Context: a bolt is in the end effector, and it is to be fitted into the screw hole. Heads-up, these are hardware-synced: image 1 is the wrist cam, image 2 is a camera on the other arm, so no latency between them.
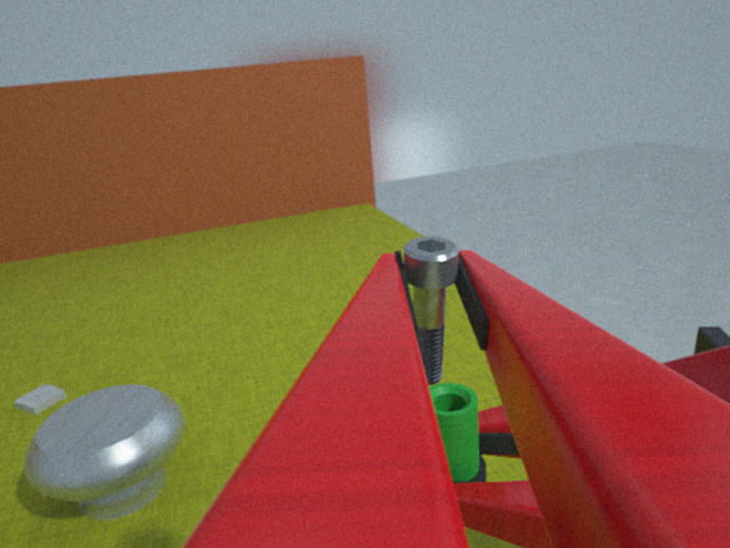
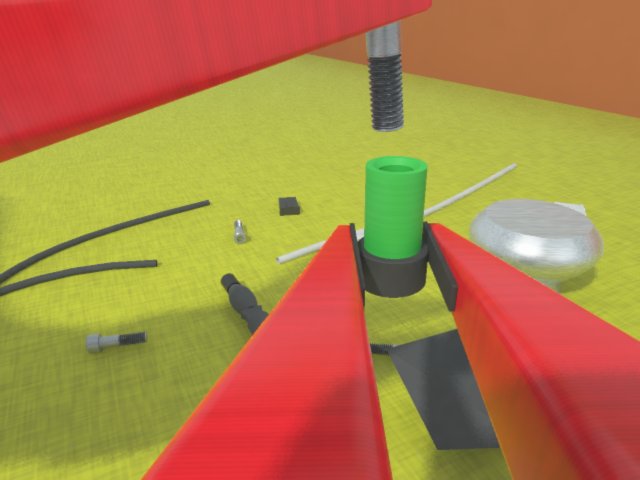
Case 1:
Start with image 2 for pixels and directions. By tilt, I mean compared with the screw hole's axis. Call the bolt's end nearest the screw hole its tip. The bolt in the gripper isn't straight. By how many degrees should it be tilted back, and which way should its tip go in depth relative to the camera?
5°, tip toward the camera
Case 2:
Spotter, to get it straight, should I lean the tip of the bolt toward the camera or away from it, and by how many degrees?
Toward the camera, 5°
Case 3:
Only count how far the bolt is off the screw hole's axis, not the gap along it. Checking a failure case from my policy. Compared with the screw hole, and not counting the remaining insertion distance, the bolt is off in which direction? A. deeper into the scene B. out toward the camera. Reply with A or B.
A
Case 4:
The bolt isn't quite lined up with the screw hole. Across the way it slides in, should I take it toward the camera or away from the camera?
toward
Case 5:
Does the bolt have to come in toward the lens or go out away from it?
in
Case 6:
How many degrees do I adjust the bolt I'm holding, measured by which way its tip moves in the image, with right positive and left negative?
-5°
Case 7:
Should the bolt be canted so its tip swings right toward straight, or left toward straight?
Left
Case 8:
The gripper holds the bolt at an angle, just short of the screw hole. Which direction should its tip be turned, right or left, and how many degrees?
Left, 5 degrees
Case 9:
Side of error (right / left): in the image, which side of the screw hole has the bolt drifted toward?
Left
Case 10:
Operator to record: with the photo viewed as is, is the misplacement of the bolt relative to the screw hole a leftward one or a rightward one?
Leftward
